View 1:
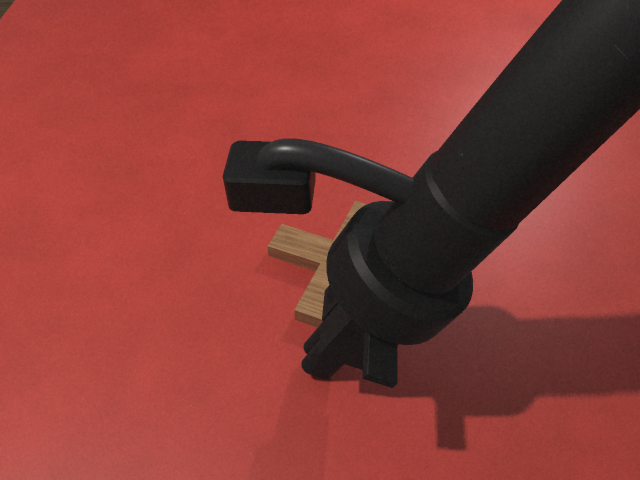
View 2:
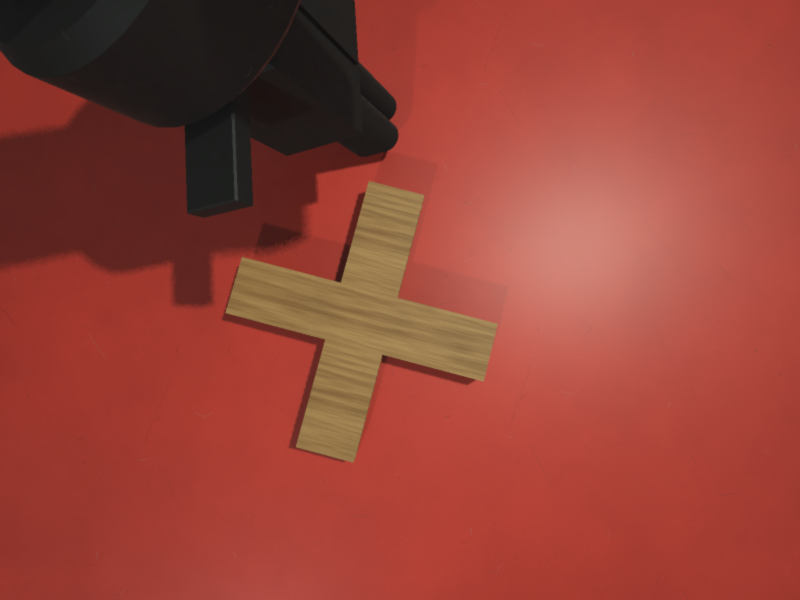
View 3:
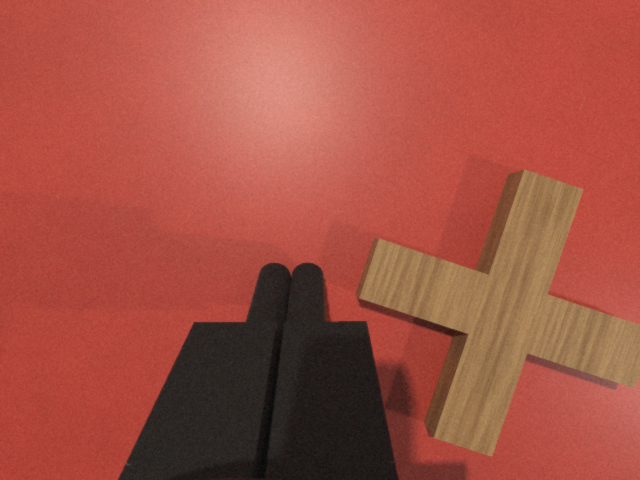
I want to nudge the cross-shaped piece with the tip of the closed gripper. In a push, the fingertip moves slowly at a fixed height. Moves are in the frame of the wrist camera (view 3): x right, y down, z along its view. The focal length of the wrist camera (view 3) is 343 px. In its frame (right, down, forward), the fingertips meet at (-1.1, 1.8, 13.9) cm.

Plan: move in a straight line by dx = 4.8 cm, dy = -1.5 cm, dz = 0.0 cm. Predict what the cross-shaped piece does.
It slides, and turns clockwise by about 15° (seen from above).

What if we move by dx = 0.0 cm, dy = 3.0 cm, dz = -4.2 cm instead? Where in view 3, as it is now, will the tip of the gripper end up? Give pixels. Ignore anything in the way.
(280, 408)

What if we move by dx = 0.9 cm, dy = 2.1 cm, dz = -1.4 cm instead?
(313, 346)
